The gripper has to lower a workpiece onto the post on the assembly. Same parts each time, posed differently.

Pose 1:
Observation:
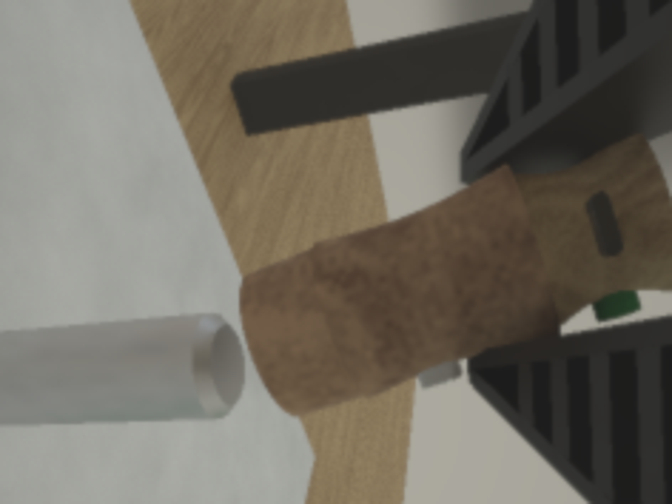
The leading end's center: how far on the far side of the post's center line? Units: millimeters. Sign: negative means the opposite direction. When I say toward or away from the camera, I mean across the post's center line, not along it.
1.1

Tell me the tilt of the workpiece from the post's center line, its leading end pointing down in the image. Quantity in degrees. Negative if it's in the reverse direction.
15

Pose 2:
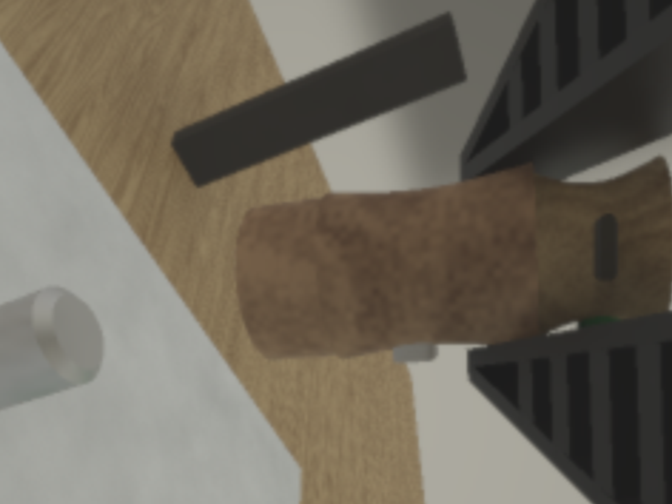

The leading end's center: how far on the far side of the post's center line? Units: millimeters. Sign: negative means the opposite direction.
3.2

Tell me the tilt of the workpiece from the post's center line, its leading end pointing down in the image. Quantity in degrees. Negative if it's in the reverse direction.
-12
